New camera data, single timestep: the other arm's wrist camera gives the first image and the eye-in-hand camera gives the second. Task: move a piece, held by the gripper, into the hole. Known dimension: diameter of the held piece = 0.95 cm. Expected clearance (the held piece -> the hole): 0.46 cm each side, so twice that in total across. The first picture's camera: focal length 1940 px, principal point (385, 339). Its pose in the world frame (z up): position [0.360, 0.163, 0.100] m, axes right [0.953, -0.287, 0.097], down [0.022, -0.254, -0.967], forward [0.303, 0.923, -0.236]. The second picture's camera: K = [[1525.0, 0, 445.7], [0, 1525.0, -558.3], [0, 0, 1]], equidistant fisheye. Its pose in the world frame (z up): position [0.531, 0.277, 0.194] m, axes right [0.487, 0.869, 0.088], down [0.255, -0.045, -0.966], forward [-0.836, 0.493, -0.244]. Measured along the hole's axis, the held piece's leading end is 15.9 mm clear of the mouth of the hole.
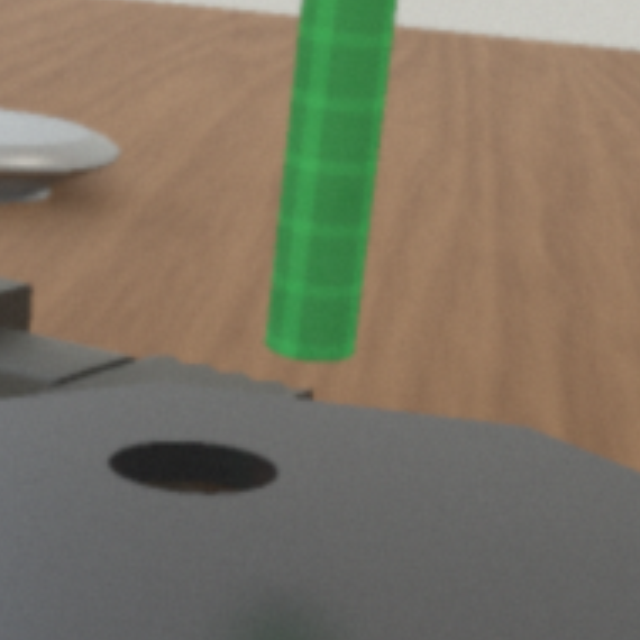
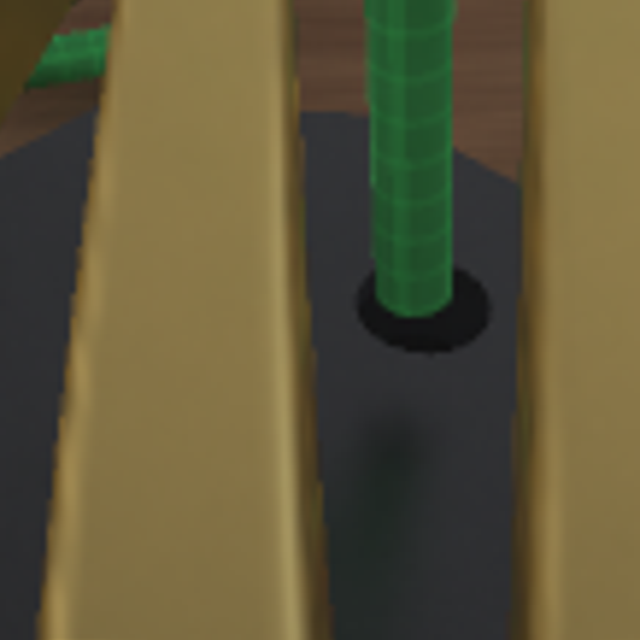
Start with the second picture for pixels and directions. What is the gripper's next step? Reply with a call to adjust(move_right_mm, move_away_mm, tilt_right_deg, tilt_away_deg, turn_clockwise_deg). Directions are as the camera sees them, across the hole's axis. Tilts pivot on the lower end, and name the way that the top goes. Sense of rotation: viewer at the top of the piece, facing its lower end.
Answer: adjust(1.6, 12.4, 5, 3, 0)
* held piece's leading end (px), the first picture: (309, 346)
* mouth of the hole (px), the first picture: (193, 466)
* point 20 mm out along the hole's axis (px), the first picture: (207, 287)
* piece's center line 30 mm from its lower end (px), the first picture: (342, 64)
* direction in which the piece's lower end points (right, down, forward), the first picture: [-0.12, 0.94, 0.33]
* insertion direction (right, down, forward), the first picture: [-0.10, 0.97, 0.24]
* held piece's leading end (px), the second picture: (413, 289)
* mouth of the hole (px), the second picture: (423, 305)
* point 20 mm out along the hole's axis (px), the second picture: (436, 203)
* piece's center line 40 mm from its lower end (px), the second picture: (409, 51)
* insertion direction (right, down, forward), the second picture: [-0.09, 0.97, 0.24]
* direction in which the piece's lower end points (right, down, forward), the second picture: [0.00, 0.96, 0.29]
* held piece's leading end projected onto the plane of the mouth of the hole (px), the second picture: (404, 368)
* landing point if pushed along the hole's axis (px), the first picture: (296, 490)

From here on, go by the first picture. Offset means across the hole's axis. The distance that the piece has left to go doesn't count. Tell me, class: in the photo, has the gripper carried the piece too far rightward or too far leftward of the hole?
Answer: It has carried it too far rightward.

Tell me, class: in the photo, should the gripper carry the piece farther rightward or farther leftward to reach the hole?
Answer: It should carry it farther leftward.

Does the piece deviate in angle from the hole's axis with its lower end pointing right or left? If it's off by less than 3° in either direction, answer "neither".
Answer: neither
